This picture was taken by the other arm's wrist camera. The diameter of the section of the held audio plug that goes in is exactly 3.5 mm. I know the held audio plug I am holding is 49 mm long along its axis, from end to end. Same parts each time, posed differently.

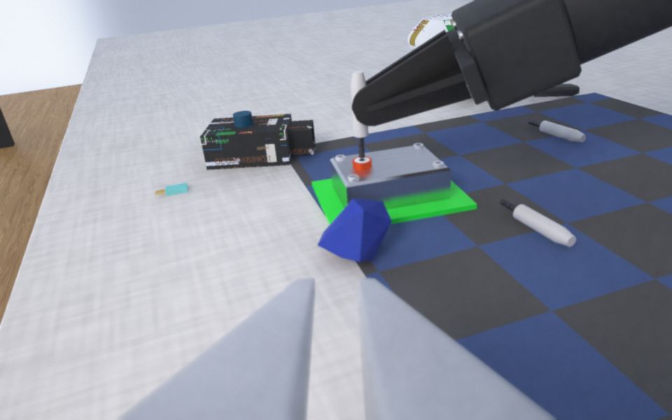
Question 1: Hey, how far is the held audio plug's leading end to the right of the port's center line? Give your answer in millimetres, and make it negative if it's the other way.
0
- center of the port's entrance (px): (362, 160)
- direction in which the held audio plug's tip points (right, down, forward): [0.07, 0.88, 0.47]

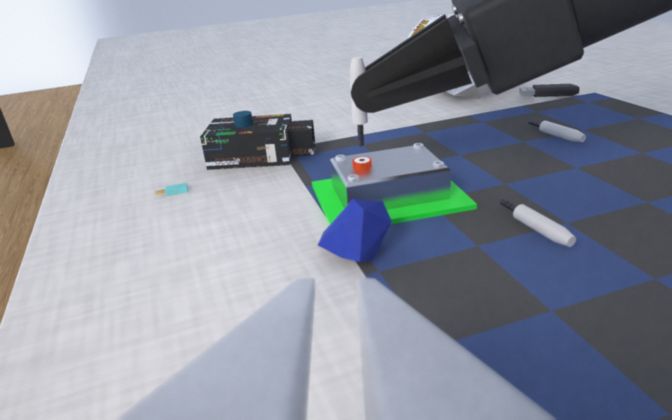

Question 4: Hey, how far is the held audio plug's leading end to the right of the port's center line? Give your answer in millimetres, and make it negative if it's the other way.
0
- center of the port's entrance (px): (362, 160)
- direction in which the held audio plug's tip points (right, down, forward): [0.07, 0.88, 0.47]

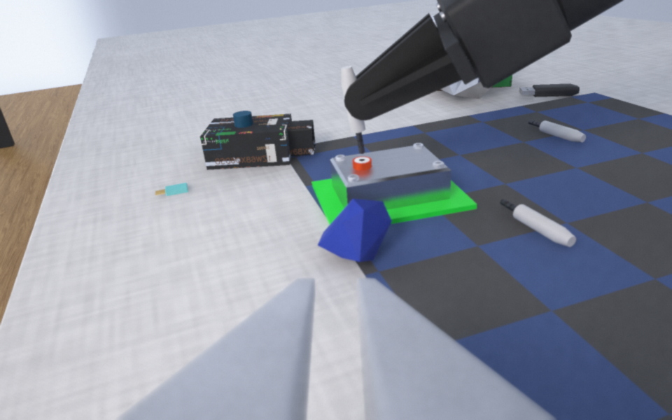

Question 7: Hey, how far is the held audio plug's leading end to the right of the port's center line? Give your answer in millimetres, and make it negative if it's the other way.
0
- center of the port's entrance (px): (362, 160)
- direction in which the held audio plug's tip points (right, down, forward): [0.19, 0.87, 0.46]

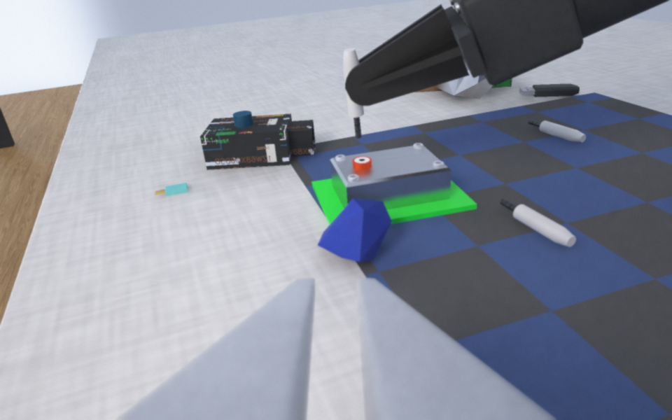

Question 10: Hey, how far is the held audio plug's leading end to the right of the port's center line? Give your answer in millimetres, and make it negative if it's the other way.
-1
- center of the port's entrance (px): (362, 160)
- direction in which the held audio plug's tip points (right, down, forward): [0.12, 0.83, 0.54]

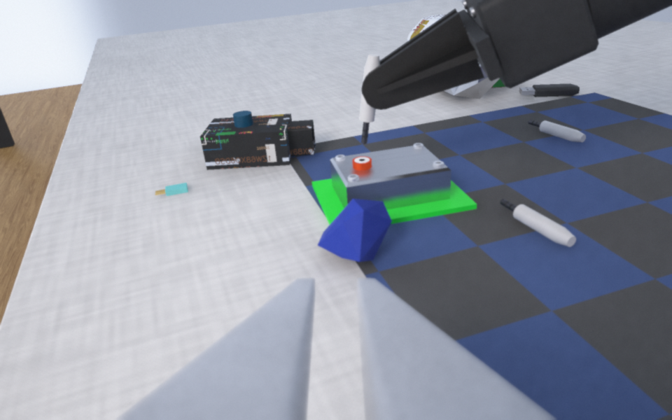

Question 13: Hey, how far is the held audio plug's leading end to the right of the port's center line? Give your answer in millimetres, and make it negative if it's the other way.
2
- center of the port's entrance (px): (362, 160)
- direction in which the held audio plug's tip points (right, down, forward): [-0.08, 0.87, 0.48]
